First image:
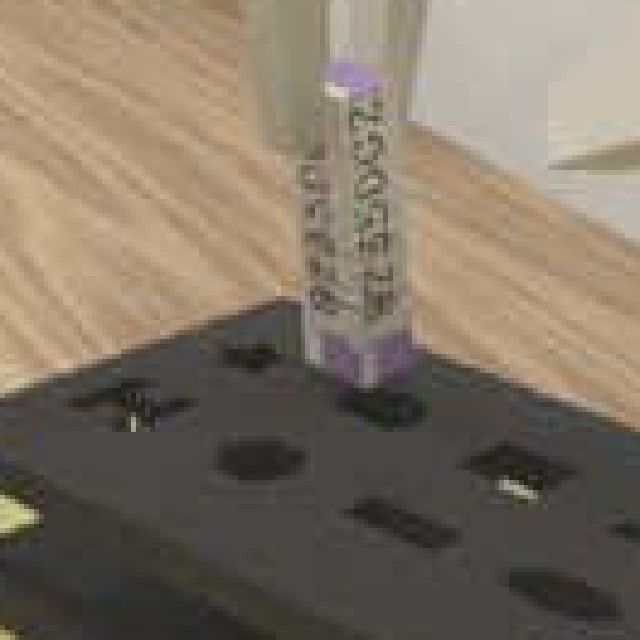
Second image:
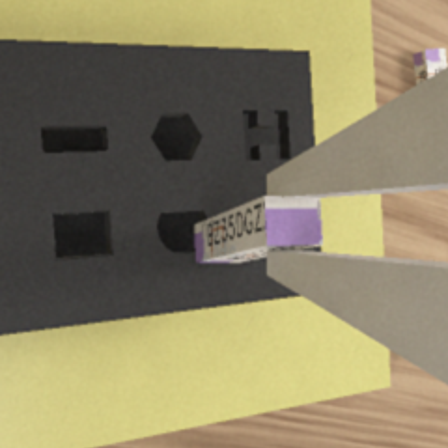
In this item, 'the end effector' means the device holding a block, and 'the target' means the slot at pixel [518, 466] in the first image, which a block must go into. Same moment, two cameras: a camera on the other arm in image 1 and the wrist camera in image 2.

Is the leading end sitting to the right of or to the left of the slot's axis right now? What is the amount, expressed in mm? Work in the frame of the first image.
left, 28 mm

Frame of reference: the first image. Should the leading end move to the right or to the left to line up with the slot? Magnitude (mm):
right, 28 mm

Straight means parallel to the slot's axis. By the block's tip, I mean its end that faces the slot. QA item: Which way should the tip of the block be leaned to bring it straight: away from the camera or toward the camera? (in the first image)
The tip should be leaned 6° toward the camera.

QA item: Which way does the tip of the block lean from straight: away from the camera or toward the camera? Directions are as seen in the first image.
The tip leans 6° away from the camera.

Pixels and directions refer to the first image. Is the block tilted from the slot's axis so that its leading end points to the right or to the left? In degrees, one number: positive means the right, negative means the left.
5

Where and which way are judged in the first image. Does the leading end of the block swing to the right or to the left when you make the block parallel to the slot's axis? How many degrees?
left, 5 degrees

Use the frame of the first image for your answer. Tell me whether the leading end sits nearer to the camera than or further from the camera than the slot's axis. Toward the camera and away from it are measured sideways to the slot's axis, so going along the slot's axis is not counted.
further

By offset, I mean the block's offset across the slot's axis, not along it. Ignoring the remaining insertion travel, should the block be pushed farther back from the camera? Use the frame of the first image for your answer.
No.
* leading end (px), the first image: [360, 362]
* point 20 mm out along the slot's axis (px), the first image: [525, 355]
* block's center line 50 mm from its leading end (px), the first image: [338, 96]
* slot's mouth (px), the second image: [83, 234]
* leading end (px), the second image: [218, 243]
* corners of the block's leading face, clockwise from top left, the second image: [194, 225], [239, 225], [241, 261], [196, 262]
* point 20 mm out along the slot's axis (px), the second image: [95, 236]
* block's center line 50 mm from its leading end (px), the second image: [288, 222]
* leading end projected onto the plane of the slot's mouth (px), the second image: [213, 243]
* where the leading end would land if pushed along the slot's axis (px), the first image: [359, 383]

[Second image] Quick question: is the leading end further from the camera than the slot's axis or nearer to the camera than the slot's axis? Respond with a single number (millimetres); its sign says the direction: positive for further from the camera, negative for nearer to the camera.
42

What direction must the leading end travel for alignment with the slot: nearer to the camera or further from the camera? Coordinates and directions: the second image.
nearer
